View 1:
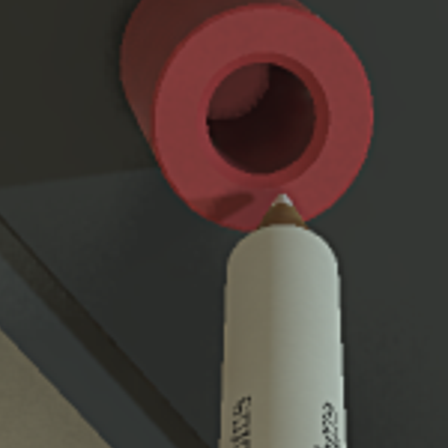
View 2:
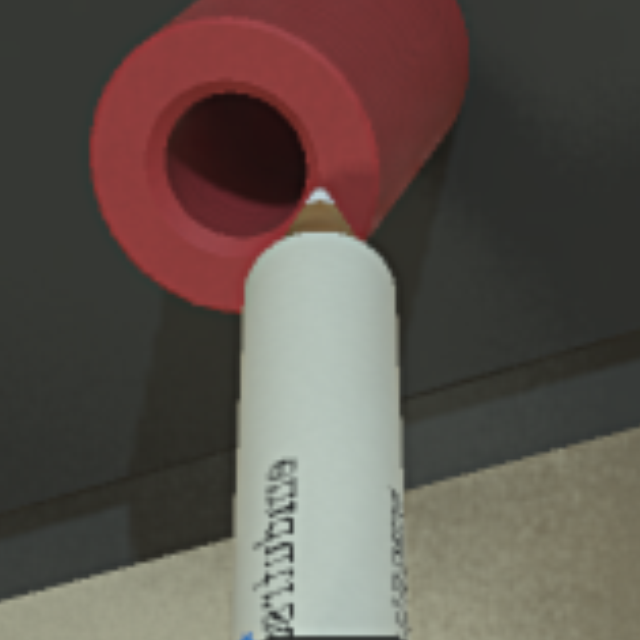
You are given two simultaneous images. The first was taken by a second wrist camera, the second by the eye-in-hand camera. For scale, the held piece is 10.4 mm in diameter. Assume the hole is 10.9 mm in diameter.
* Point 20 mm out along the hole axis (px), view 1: (296, 163)
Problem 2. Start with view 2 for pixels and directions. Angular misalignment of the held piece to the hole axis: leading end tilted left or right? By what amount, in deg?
13° left
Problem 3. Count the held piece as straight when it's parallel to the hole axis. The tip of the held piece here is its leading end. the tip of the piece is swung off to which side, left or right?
left
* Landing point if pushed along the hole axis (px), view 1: (278, 193)
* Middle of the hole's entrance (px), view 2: (231, 170)
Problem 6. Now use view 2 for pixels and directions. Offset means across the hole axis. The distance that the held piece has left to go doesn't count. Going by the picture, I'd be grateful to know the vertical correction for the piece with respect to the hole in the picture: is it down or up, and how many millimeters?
Up, 1 mm
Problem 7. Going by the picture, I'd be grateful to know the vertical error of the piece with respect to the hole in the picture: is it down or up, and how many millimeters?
Down, 1 mm
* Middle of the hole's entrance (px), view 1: (263, 121)
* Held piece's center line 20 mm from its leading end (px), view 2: (319, 345)
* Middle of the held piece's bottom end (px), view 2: (320, 195)
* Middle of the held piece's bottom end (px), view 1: (282, 198)
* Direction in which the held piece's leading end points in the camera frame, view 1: [0.00, -0.65, 0.76]
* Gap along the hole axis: 2 mm
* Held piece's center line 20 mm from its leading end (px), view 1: (282, 308)
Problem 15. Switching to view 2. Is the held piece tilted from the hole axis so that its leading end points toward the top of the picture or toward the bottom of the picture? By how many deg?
13° up
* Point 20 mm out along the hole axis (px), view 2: (154, 250)
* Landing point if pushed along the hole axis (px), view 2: (327, 186)
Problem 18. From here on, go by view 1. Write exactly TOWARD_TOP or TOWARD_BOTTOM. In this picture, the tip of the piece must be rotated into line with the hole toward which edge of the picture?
TOWARD_BOTTOM
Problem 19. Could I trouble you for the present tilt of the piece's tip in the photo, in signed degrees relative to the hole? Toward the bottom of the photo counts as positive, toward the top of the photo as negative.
-16°
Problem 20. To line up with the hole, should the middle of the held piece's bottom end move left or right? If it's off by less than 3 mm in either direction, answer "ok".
ok
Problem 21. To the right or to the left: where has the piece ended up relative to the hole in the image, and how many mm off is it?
To the right, 2 mm
